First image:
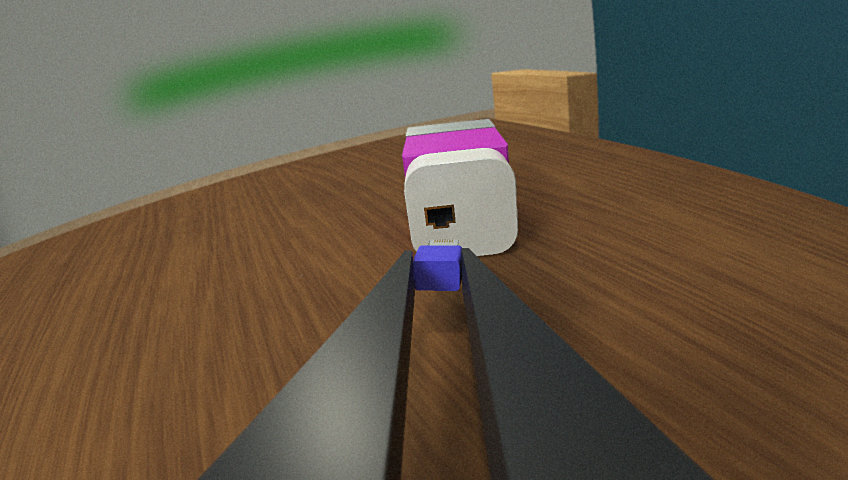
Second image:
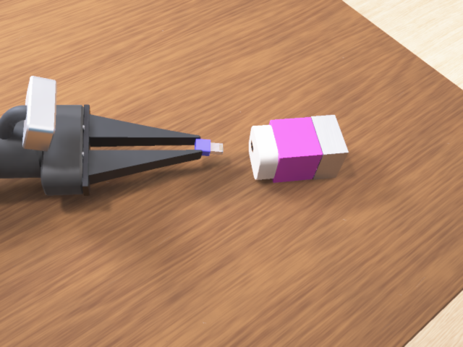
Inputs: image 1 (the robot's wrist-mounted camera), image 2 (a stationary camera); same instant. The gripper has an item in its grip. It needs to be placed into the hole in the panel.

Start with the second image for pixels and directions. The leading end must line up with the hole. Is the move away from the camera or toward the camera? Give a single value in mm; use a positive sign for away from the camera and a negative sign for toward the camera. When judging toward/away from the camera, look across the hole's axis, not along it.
0.4
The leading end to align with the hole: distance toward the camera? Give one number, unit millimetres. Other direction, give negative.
-0.4
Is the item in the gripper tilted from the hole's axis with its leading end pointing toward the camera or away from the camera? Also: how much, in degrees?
3.1° away
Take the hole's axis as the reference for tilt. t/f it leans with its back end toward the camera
true
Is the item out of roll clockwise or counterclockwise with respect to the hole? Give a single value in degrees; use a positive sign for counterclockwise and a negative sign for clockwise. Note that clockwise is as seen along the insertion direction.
-4.1
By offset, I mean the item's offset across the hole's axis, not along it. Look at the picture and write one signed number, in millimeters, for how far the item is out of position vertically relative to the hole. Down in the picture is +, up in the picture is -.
+0.9 mm
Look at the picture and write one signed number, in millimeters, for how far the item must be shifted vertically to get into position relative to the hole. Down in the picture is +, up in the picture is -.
-0.9 mm
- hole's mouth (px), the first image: [439, 215]
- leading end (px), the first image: [444, 247]
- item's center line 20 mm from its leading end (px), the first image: [439, 263]
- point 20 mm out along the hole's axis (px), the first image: [440, 231]
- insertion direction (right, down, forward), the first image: [0.01, -0.42, 0.91]
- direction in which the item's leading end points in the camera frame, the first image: [0.13, -0.29, 0.95]
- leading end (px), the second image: [222, 149]
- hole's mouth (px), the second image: [252, 146]
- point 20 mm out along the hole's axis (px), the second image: [235, 147]
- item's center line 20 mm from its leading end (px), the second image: [205, 147]
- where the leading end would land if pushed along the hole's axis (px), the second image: [252, 146]
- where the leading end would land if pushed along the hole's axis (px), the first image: [442, 215]
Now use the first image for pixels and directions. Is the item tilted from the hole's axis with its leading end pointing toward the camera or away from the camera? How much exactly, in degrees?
7.9° away
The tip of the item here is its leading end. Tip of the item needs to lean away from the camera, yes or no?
No
